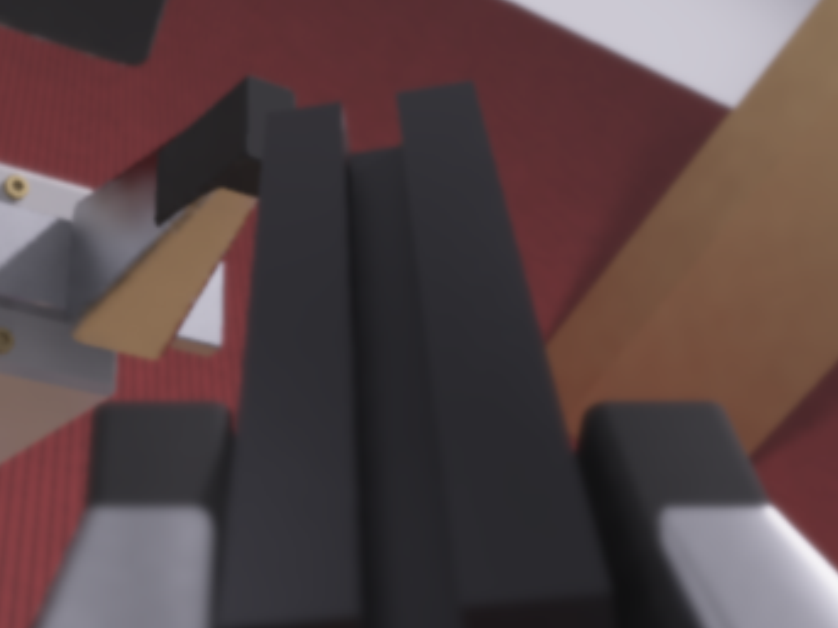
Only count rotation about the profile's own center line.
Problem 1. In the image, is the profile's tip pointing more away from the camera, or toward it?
Away
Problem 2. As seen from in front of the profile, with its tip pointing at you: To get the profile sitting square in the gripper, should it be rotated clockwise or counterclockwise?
Counterclockwise
